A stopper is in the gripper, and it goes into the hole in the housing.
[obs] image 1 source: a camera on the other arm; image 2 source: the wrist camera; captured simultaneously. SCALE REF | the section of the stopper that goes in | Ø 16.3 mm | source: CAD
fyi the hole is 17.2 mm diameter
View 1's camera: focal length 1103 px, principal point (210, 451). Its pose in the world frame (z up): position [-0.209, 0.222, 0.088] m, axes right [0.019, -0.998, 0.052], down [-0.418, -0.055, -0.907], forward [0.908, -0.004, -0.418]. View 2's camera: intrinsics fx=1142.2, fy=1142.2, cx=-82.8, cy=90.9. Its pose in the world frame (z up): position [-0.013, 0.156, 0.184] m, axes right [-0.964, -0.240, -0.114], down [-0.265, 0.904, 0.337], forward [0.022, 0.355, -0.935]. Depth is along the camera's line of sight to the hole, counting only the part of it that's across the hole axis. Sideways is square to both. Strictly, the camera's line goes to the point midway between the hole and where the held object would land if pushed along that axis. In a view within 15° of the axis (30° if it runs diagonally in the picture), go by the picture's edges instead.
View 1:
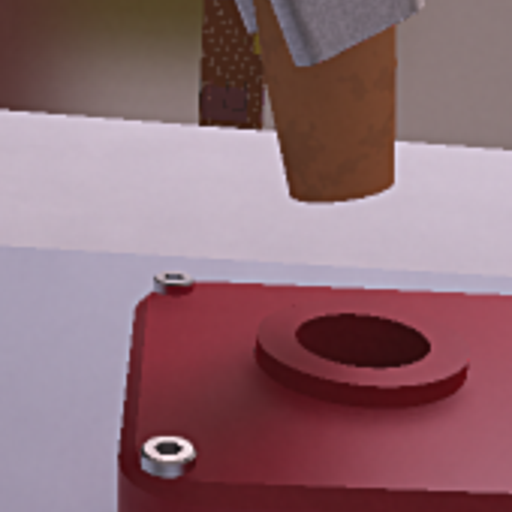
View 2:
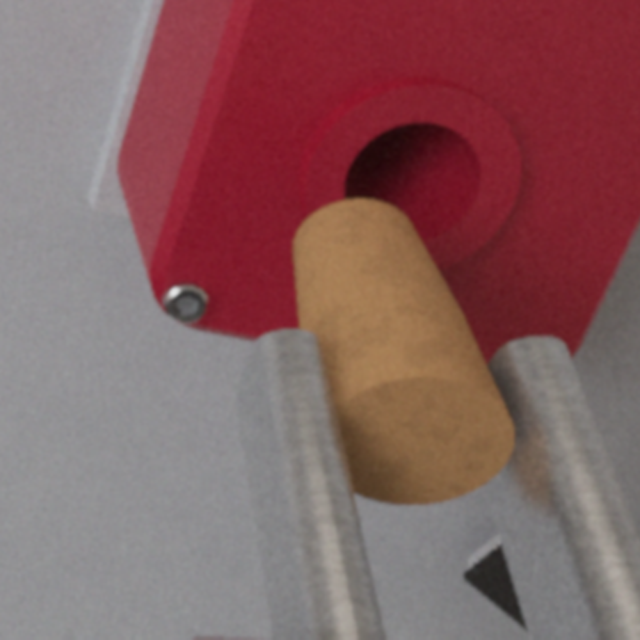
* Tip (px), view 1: (341, 188)
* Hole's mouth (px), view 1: (362, 339)
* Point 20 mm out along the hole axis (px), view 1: (383, 184)
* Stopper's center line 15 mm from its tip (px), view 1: (330, 68)
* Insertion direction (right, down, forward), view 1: [-0.05, 0.87, 0.49]
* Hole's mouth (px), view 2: (412, 184)
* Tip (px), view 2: (354, 246)
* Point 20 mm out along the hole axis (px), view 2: (477, 260)
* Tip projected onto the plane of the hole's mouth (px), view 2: (314, 186)
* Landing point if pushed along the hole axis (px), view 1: (328, 303)
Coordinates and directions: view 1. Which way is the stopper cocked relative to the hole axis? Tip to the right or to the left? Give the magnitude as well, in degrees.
Right, 12°
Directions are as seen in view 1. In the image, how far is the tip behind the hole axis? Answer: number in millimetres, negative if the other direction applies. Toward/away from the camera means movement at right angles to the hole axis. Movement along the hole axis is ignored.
+11.3
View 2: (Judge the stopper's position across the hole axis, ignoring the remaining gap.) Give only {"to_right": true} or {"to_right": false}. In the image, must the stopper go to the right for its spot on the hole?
{"to_right": true}
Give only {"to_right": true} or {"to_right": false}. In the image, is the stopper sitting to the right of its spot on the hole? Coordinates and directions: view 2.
{"to_right": false}
